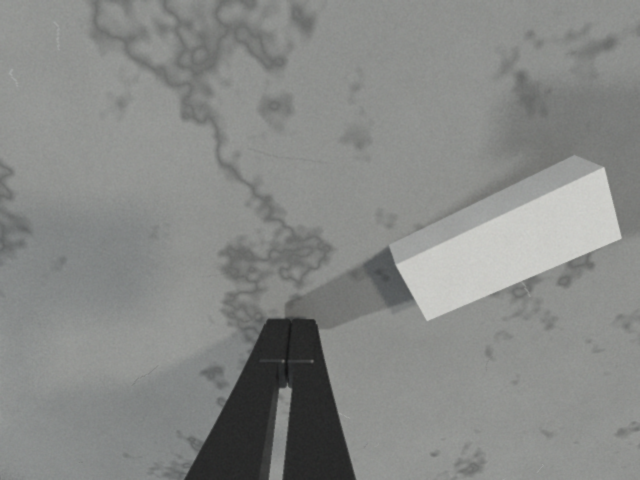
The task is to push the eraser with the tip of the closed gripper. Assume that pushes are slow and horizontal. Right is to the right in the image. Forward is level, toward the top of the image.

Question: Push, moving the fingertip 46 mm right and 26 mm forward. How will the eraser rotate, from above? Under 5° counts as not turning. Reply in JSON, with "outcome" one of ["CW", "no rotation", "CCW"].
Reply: {"outcome": "no rotation"}
